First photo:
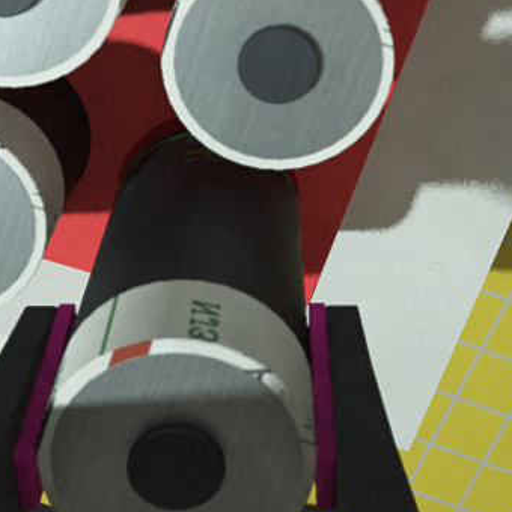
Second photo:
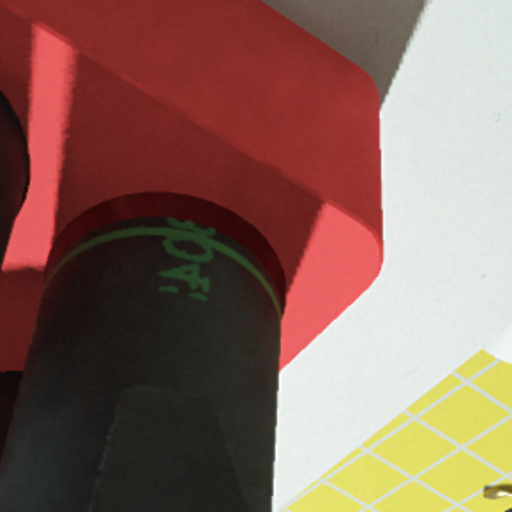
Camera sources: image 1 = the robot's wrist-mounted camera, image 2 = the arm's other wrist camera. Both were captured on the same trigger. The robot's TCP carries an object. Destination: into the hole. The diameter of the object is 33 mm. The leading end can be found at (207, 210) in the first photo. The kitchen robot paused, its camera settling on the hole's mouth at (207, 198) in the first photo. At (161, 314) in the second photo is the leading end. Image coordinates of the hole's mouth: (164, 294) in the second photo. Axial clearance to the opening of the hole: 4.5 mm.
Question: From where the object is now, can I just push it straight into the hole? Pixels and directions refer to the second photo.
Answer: Yes. It's lined up and straight, so push it straight in.
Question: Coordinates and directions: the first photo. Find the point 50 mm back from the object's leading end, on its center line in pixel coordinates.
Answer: (184, 399)
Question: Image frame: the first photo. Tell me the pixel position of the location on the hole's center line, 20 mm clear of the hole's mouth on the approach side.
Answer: (199, 256)
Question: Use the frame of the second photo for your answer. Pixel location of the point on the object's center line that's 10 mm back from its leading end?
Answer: (153, 366)
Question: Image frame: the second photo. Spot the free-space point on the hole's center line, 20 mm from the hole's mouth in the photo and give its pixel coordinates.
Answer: (148, 398)
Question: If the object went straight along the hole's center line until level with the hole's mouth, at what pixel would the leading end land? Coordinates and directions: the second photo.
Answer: (164, 292)
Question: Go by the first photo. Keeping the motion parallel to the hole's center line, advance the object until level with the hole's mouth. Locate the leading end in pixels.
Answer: (209, 198)
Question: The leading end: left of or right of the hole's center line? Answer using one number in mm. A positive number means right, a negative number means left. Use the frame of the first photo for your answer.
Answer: 0
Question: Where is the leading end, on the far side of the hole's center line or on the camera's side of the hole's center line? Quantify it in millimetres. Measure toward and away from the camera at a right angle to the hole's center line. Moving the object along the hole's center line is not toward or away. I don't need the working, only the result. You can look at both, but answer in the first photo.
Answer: 0 mm
